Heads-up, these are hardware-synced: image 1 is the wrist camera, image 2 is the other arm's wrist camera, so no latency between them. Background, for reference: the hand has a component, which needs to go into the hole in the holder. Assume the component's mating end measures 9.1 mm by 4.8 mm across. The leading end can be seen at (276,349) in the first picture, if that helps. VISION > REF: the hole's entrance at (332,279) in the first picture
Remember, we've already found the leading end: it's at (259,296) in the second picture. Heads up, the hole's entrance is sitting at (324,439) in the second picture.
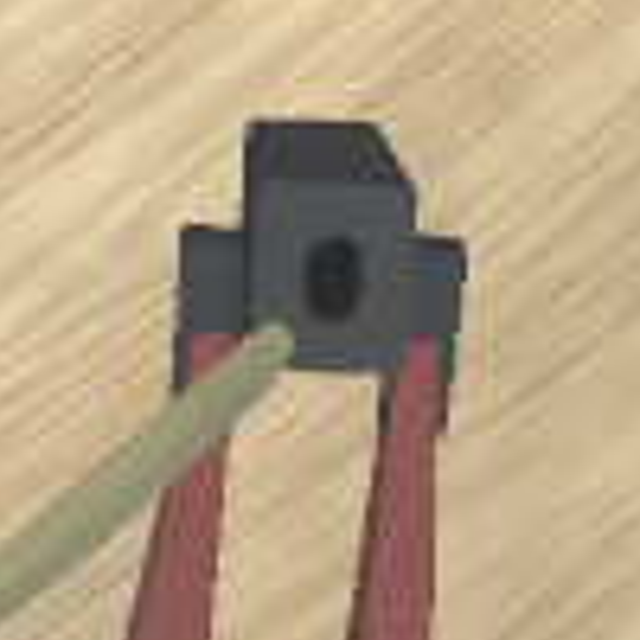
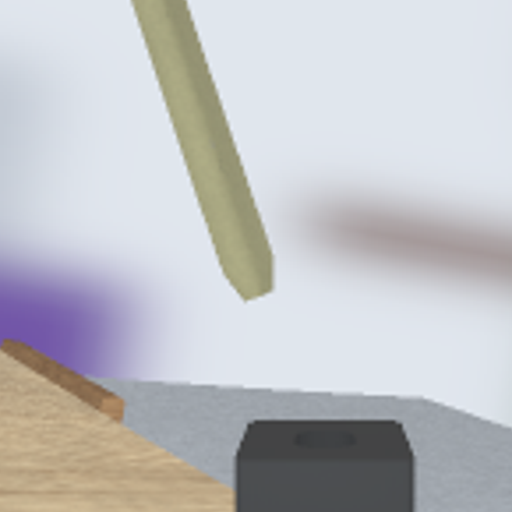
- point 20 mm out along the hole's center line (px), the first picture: (344,320)
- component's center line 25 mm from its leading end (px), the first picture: (212,405)
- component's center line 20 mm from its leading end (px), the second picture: (206,142)
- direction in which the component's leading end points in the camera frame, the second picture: [0.33, 0.94, 0.02]
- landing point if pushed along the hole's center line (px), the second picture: (260,445)
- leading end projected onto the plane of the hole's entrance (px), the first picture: (270,308)
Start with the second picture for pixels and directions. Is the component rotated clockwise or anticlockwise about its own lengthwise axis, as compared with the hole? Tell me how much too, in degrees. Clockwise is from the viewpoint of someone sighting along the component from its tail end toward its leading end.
20° clockwise
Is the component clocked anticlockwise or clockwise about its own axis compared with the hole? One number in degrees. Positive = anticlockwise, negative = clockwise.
-20
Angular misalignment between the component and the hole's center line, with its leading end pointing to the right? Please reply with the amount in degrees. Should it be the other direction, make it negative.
19
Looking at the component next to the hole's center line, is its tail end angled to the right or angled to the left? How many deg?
19° left
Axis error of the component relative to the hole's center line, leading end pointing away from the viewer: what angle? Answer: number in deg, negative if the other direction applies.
-1
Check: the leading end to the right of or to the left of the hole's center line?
left
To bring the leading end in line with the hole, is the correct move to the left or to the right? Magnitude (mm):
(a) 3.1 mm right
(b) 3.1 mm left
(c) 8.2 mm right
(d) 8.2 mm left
c
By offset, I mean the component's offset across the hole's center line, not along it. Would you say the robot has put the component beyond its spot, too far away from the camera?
No
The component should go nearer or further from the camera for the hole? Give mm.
Further, 4.1 mm.
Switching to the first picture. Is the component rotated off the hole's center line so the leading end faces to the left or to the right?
right
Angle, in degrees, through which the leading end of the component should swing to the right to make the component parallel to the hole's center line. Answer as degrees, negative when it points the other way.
-18
